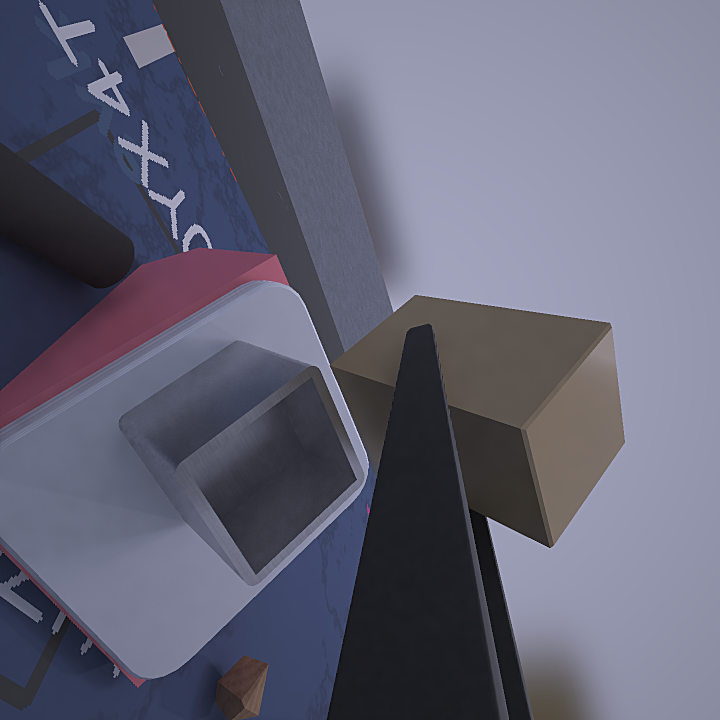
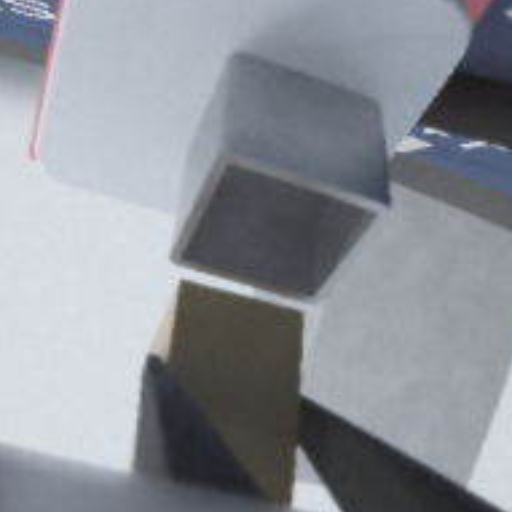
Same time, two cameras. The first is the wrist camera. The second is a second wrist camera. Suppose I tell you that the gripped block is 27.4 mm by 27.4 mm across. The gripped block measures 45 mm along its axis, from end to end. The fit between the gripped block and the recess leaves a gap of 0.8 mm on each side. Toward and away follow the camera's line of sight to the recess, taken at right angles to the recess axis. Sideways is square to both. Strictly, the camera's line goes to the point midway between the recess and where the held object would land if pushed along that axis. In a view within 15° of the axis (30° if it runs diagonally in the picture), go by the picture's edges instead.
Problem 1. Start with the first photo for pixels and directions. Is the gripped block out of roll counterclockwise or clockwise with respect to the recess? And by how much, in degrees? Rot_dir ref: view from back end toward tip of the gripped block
Counterclockwise, 2 degrees

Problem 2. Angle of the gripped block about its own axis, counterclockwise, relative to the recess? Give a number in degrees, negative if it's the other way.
2

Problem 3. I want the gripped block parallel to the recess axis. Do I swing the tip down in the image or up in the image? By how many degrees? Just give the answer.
0 degrees

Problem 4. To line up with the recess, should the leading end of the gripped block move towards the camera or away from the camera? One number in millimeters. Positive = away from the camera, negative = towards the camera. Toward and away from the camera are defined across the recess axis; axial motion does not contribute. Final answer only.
-17
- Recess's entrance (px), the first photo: (283, 476)
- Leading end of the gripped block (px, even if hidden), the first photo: (392, 377)
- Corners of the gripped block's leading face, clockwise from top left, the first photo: (330, 365), (412, 297), (442, 387), (372, 456)
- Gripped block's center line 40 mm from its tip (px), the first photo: (554, 428)
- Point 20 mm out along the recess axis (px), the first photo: (348, 517)
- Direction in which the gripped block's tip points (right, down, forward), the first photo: [-0.66, -0.19, 0.73]
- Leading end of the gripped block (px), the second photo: (223, 326)
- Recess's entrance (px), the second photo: (275, 236)
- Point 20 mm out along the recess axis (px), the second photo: (269, 324)
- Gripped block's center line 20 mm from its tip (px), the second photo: (214, 405)
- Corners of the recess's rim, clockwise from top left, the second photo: (228, 162), (379, 213), (312, 298), (180, 259)
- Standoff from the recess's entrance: 0 mm
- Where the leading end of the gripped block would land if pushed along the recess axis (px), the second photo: (224, 326)
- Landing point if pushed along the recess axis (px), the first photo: (392, 377)
